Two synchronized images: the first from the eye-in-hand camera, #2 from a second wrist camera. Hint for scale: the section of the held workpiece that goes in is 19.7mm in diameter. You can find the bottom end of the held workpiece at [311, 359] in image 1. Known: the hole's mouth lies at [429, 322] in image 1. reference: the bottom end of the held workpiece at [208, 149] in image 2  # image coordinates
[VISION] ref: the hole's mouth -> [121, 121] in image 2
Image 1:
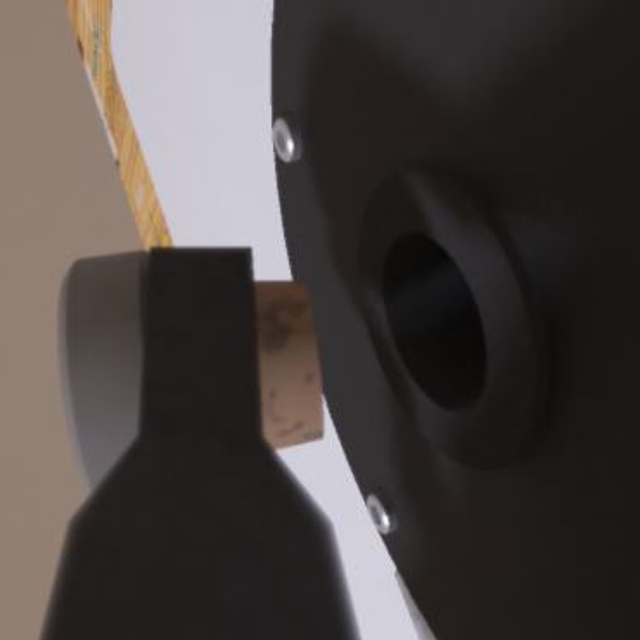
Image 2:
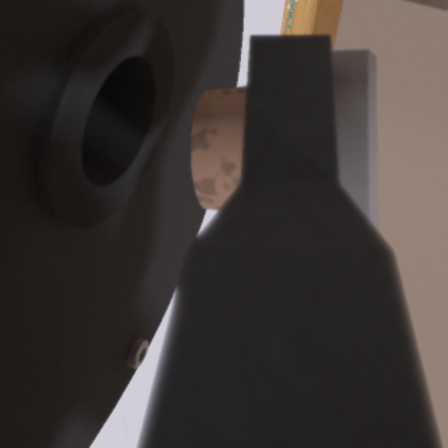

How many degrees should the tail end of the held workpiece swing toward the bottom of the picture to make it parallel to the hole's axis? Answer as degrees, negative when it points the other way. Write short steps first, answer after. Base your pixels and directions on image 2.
Leading end at [208, 149]
20 mm back along its center line: [348, 149]
If it were straight, that would be at [341, 193]
The difference has a component of 44.1 px toward the top of the picture
At about 7.25 px/mm, that's 44.1 / 7.25 = 6.1 mm
Its tail end leans asin(6.1 / 20) = 18° that way, so its leading end points toward the bottom of the picture
Answer: +18
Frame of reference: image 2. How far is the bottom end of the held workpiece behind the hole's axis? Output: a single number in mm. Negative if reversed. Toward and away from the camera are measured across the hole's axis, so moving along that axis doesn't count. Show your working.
Image 2: leading end at [208, 149], hole at [121, 121]
Image 1: leading end at [311, 359], hole at [429, 322]
Let g be the gap along the axis, d the offset away from image 2's camera, and s the offset downward in image 2
s ≈ 0.0 mm
In image 2 it looks 12.7 mm out along the axis: 0.9 g + 0.44 d = 12.7
In image 1 it looks 0.0 mm across the axis (down is positive): -0.86 d + 0.51 s = 0.0
Solving: g = 14.1 mm, d = 0.0 mm
Answer: 0.0
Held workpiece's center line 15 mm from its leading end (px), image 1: [171, 377]
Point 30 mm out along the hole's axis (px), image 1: [169, 404]
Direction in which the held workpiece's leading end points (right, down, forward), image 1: [0.99, -0.12, -0.08]
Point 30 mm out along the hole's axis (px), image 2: [313, 184]
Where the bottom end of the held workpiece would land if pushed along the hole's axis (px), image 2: [121, 121]
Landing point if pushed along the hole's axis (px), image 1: [429, 322]
